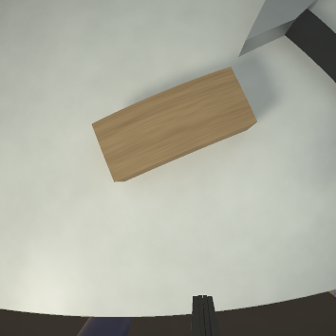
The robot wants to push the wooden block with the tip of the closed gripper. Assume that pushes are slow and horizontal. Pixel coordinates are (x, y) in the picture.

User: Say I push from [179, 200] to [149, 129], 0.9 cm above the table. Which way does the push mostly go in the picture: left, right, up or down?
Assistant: up

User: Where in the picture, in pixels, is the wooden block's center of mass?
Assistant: [174, 125]

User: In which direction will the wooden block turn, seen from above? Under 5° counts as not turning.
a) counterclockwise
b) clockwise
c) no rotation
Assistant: b
